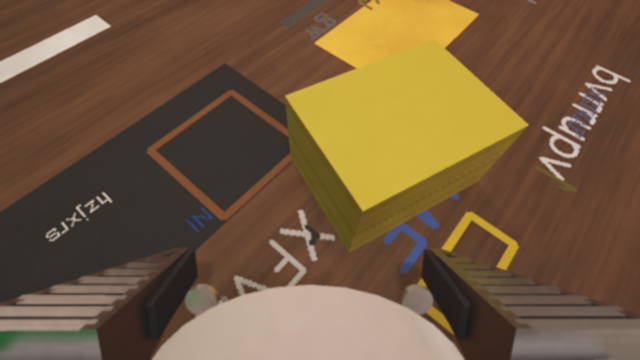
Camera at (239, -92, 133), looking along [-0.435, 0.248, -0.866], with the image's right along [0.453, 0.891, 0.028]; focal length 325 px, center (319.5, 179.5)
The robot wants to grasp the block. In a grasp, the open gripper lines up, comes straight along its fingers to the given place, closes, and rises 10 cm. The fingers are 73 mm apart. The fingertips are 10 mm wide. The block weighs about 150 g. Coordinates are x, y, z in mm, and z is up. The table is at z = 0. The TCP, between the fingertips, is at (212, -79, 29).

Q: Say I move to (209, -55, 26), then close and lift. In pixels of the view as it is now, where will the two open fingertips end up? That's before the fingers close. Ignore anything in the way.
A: (263, 227) and (469, 228)

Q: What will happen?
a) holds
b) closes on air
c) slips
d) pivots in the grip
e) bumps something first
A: c

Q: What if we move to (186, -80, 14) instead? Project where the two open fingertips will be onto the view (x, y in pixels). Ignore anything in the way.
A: (184, 215) and (369, 217)
